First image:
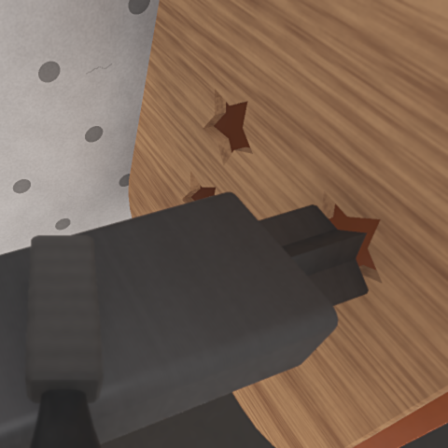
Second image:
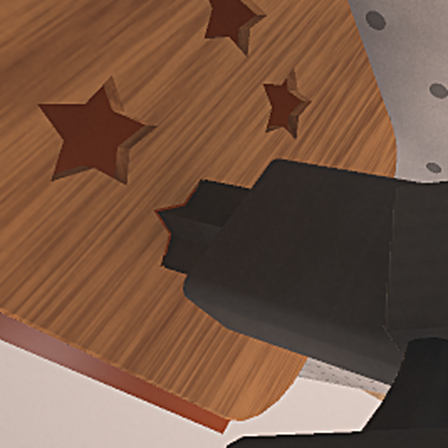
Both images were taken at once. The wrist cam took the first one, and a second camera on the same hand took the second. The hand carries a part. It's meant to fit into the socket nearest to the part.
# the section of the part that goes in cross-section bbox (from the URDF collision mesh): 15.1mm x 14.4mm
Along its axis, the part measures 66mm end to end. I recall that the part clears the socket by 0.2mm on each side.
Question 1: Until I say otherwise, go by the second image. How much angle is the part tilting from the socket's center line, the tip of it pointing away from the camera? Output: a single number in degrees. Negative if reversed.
0
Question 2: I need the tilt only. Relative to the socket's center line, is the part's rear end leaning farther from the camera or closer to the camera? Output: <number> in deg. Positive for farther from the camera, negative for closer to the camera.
0
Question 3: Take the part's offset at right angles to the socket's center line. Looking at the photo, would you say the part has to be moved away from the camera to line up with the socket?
Yes
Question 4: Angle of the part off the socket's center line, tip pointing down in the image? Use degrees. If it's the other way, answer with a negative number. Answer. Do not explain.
0
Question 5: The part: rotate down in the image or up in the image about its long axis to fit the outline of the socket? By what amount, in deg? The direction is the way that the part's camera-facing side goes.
0°
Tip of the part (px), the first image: [331, 251]
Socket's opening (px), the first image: [340, 241]
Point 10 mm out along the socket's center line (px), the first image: [287, 259]
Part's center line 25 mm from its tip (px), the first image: [192, 297]
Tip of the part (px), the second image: [193, 225]
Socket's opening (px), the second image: [193, 224]
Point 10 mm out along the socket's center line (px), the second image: [238, 236]
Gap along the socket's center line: 1.6 mm
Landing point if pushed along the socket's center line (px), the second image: [186, 223]
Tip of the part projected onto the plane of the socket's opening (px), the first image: [339, 249]
